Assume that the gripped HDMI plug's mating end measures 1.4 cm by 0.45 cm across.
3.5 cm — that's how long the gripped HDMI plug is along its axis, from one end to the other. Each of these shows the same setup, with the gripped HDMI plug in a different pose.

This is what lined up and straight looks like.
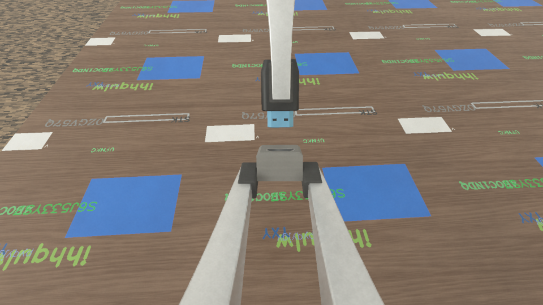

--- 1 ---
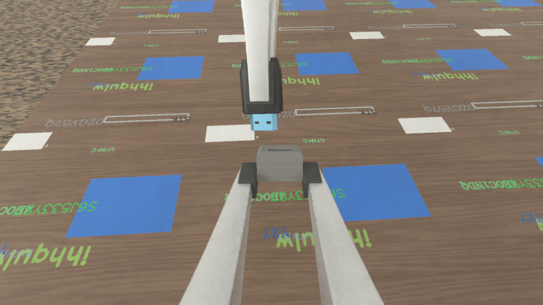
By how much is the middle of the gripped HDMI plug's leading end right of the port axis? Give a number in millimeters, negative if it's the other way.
-8.6

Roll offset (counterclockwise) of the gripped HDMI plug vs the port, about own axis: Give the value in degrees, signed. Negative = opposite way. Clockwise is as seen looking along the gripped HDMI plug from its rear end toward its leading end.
-11
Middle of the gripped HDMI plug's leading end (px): [264, 130]

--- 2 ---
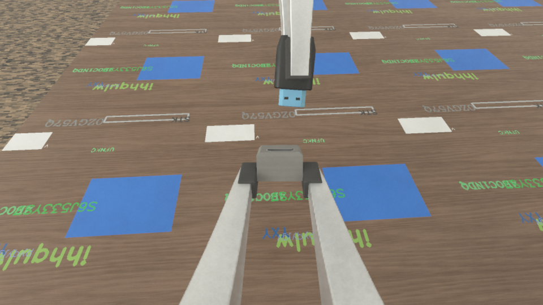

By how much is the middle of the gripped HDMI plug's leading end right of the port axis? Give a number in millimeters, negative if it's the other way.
6.1

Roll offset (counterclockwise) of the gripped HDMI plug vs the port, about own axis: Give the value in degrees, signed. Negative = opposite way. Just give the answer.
-4
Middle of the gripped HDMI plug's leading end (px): [291, 106]

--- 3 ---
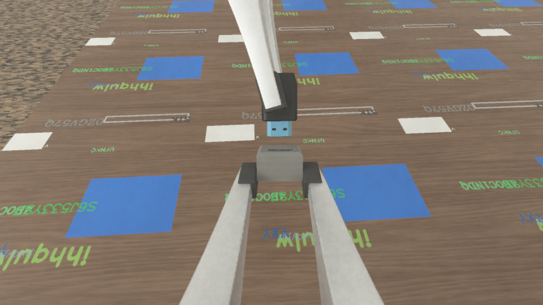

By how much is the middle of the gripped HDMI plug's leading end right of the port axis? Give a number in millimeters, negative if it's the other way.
-0.5

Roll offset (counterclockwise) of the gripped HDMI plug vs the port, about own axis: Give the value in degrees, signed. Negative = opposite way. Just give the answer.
2
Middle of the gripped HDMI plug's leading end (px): [279, 136]

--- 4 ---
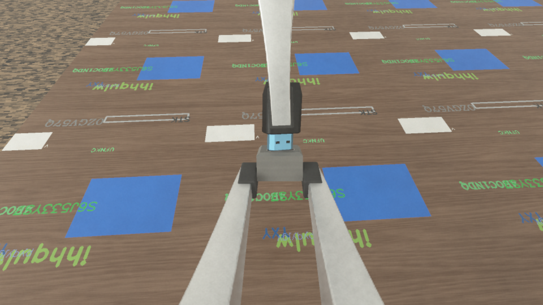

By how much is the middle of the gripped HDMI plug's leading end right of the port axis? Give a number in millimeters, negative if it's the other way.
0.1

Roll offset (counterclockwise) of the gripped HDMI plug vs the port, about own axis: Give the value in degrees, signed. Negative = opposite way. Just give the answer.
26
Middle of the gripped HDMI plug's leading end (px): [280, 149]

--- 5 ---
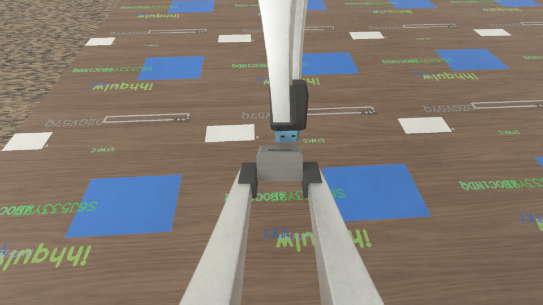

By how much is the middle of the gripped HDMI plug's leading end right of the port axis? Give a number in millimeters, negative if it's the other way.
3.9

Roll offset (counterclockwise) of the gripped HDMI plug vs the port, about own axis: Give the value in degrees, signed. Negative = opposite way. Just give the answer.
7
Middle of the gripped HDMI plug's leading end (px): [287, 140]

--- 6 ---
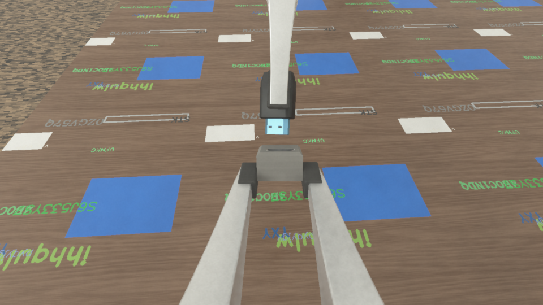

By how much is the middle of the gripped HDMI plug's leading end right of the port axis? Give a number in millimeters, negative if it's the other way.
-2.2

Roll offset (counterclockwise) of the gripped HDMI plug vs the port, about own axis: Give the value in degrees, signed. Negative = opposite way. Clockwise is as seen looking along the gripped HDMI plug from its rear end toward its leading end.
-23
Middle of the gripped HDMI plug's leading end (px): [276, 134]

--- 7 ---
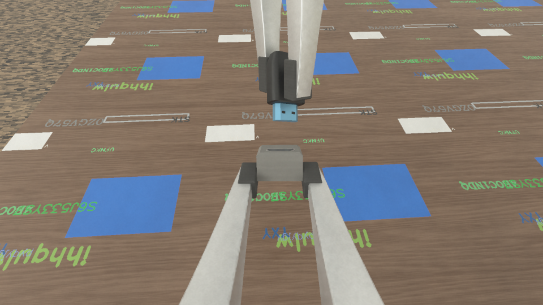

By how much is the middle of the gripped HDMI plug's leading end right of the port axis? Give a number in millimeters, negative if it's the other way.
3.2

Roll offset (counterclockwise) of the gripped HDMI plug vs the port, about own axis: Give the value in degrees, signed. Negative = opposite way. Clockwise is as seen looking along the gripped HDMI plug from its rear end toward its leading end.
31
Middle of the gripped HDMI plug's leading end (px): [286, 121]
